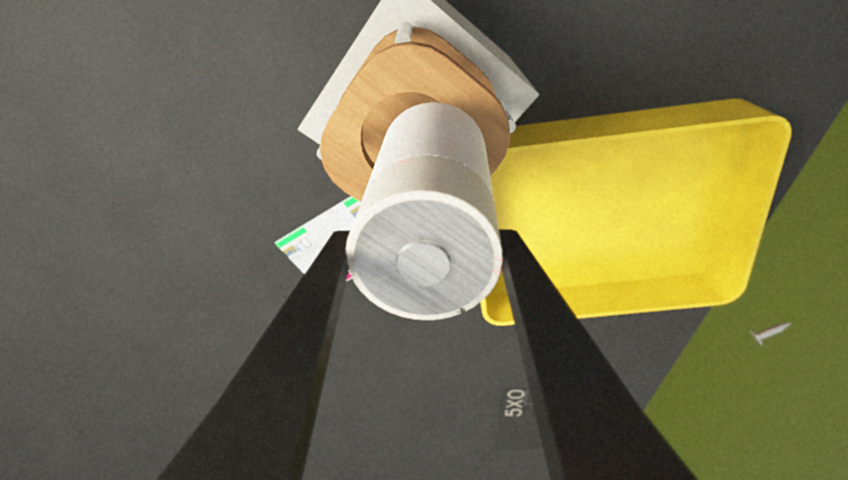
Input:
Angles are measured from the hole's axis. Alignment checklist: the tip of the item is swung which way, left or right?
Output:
right
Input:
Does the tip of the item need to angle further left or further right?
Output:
Further left
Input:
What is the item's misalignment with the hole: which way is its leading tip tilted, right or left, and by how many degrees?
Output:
Right, 3 degrees
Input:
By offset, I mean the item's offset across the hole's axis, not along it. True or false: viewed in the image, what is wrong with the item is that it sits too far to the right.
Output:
True
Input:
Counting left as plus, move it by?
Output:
8.2 mm
